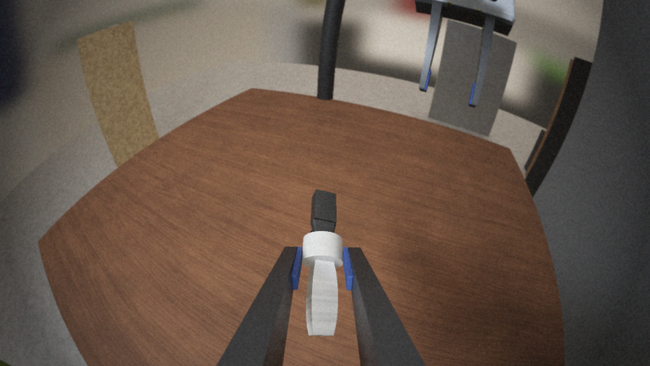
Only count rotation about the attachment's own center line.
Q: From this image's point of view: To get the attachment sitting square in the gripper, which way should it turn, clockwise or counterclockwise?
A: Counterclockwise
